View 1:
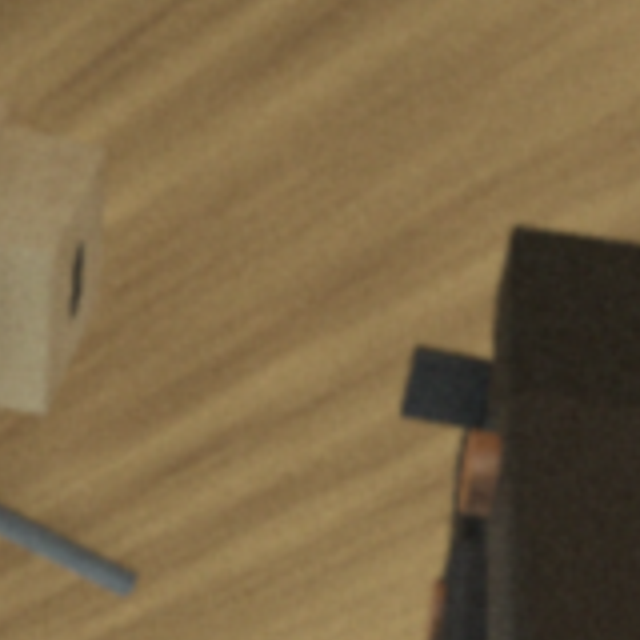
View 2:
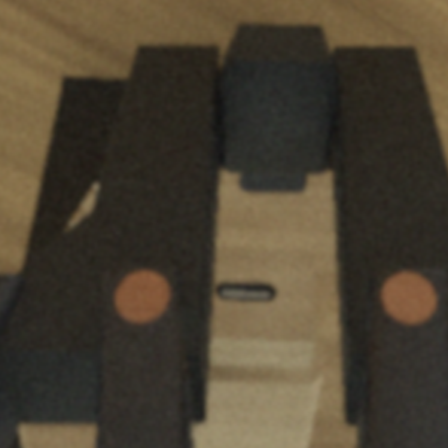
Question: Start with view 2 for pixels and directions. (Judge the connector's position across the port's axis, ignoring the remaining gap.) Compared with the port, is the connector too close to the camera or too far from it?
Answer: Too close
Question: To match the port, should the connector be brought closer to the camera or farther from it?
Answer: Farther
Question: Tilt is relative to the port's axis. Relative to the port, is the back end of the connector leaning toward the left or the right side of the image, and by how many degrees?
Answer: Toward the left side, 2 degrees
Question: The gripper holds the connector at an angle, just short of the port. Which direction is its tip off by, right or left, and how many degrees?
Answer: Right, 2 degrees
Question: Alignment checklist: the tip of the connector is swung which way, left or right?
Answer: right
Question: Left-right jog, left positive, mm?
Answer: 1.9 mm
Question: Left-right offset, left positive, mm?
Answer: -1.9 mm
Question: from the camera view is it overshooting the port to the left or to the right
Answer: to the right
